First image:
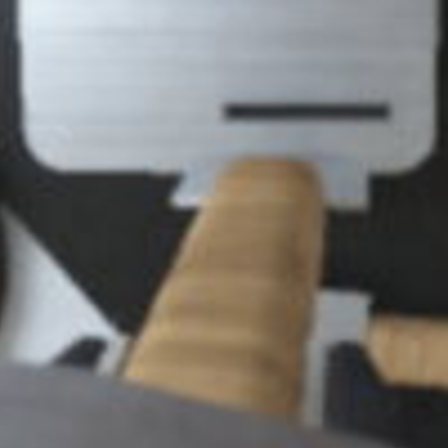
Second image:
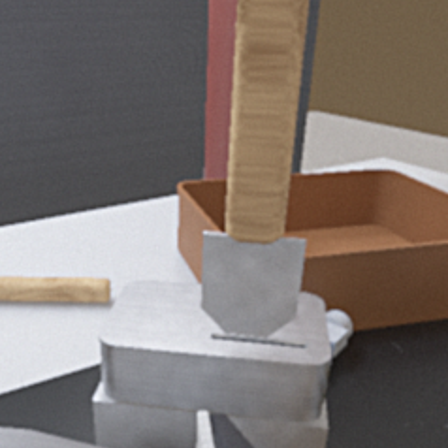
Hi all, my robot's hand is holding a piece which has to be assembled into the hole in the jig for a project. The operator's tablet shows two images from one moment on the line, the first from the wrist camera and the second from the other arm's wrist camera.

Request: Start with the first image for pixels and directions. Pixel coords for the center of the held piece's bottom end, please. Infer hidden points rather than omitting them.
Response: (283, 152)
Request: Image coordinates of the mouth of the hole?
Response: (307, 112)
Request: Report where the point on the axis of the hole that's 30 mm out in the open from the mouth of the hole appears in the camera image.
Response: (298, 147)
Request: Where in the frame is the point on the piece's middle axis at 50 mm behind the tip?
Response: (259, 239)
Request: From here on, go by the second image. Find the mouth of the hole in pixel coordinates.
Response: (258, 340)
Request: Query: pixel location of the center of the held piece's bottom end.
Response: (245, 335)
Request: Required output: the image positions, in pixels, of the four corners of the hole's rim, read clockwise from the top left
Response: (213, 334), (305, 343), (305, 346), (212, 337)
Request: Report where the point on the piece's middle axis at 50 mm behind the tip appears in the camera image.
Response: (259, 171)
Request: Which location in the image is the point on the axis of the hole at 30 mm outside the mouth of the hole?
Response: (266, 252)
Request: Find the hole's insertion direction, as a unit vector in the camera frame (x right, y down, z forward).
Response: [0.00, 0.89, 0.46]
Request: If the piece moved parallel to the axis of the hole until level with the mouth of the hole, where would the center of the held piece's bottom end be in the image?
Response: (244, 349)
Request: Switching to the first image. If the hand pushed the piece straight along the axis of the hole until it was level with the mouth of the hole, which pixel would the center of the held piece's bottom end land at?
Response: (285, 146)
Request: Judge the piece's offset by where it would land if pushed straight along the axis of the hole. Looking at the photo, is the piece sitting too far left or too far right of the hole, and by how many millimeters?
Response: Too far left, 3.9 mm
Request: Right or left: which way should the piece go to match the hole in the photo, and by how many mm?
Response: Right, 3.9 mm
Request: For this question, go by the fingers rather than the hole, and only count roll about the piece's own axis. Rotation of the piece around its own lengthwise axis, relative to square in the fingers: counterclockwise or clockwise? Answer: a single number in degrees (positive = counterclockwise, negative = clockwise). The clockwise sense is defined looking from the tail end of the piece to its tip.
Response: -1
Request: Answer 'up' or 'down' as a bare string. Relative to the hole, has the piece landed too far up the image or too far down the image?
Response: down
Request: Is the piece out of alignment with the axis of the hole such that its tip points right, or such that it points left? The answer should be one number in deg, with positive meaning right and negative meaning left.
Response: 0
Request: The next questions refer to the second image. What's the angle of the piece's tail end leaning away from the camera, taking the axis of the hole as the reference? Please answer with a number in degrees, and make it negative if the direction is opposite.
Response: -1
